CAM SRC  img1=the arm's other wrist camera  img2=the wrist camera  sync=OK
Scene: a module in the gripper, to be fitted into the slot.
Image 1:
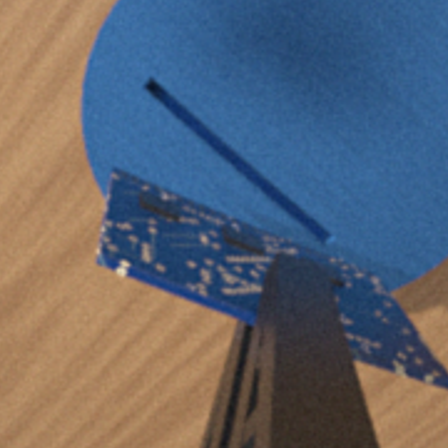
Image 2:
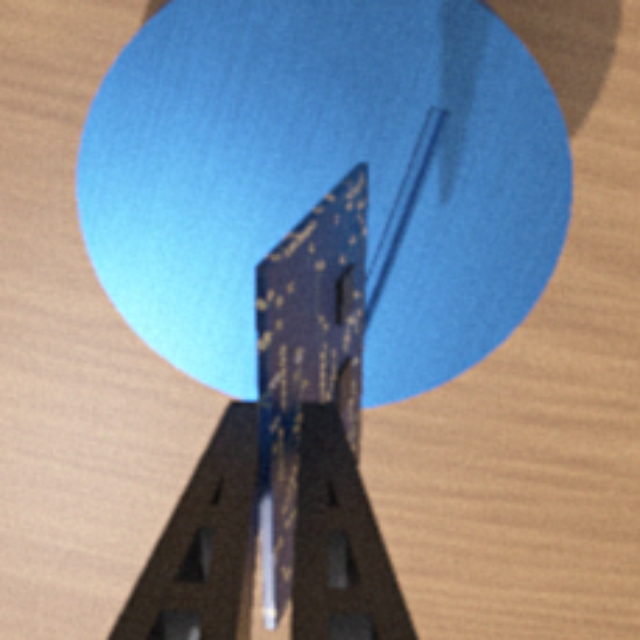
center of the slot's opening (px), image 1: (240,166)
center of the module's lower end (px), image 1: (248,228)
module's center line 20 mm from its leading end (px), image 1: (264,272)
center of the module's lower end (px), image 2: (360,324)
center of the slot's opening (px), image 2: (391,241)
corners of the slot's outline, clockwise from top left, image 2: (433,109), (447,114), (353,357), (340,354)
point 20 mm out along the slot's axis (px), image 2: (398,296)
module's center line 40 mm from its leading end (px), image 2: (265,472)
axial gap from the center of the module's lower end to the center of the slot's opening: 31.6 mm
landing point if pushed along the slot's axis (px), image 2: (355,233)
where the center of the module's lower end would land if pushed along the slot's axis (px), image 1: (261,145)

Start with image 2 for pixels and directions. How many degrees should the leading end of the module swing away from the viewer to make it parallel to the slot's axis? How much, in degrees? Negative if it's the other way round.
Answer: -7

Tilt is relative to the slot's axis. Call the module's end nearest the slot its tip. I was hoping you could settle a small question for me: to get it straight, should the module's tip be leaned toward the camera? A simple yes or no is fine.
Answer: Yes

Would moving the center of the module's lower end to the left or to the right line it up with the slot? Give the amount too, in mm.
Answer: right, 6.4 mm

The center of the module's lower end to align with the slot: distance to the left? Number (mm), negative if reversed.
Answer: -6.4

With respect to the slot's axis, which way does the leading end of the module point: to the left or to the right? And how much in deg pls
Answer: right, 16°

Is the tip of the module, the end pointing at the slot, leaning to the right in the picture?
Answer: Yes

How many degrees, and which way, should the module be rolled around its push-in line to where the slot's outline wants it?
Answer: 18° clockwise.

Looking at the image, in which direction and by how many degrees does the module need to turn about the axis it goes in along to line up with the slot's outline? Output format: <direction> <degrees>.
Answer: clockwise 18

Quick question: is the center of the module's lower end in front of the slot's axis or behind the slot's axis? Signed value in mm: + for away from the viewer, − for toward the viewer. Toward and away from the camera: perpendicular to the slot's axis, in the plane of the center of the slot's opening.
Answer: -2.4
